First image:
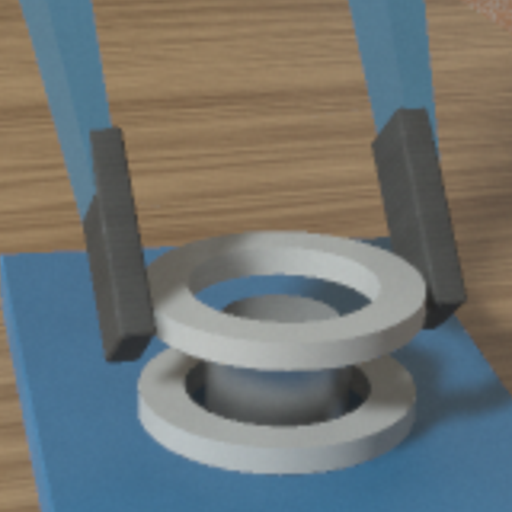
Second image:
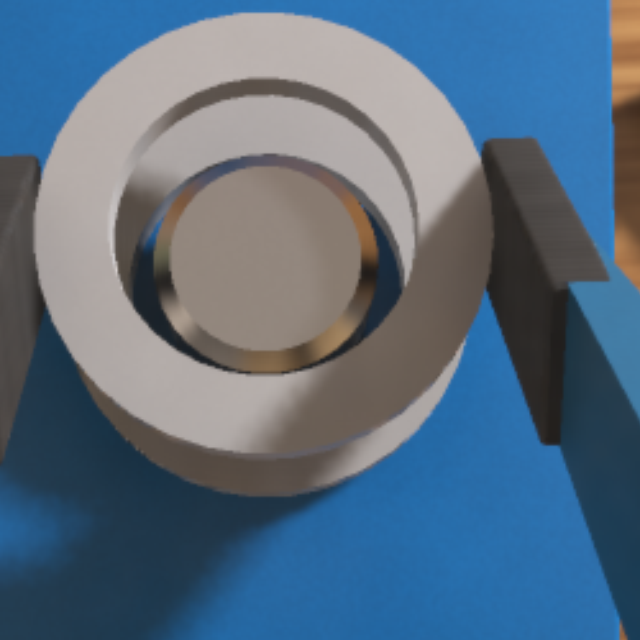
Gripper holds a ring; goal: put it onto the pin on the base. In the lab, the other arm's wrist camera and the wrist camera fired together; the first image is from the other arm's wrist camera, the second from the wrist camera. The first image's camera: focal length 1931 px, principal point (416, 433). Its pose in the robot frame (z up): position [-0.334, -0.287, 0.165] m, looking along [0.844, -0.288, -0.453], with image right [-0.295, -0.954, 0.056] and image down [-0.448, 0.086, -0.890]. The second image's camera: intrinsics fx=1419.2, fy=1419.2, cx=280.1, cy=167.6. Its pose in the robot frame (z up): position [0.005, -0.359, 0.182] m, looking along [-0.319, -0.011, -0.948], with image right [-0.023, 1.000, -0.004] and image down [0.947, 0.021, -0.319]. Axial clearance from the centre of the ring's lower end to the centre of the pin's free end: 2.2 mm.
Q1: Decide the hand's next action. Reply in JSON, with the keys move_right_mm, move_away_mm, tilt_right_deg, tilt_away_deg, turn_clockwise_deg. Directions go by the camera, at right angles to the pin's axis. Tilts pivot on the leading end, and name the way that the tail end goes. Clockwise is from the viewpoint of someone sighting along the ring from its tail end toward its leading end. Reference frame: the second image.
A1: {"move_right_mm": 0.0, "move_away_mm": -1.9, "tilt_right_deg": 0, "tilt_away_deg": 0, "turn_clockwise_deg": 0}
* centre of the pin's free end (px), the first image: (279, 318)
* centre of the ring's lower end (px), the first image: (283, 311)
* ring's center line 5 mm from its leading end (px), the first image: (283, 284)
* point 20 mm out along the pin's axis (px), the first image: (282, 209)
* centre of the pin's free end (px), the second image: (265, 256)
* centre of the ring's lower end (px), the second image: (264, 234)
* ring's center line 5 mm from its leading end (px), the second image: (263, 221)
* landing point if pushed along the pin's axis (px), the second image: (264, 240)
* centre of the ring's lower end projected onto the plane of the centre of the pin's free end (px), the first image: (283, 322)
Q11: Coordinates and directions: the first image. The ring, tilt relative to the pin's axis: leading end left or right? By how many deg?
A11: 0 degrees
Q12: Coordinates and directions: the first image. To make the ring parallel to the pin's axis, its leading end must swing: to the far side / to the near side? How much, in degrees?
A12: 0 degrees
